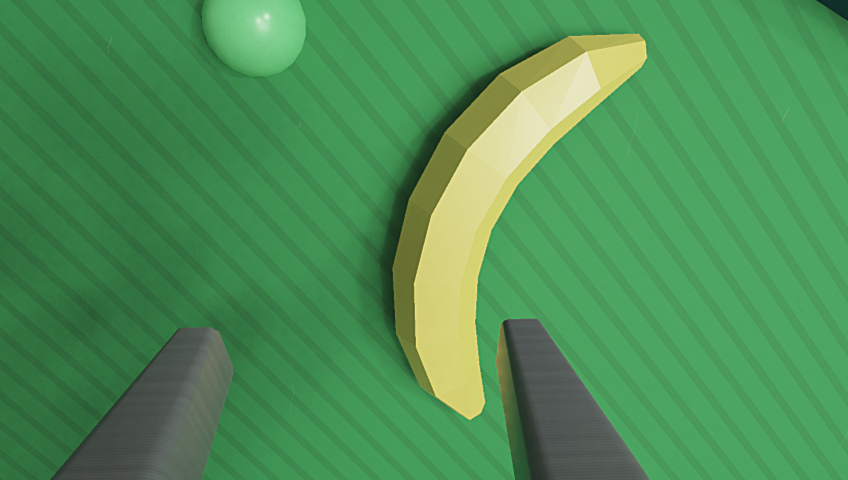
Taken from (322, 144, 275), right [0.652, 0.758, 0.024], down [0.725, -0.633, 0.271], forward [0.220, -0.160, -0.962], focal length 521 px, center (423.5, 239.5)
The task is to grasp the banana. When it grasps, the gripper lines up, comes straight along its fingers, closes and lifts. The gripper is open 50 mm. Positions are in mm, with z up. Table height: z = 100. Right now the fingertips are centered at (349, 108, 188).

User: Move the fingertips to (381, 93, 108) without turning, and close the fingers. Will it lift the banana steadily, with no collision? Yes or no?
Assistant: Yes

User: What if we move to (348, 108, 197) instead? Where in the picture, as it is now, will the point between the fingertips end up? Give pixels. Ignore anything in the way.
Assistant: (350, 363)

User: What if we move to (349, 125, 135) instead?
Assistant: (424, 220)

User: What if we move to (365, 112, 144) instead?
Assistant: (428, 299)
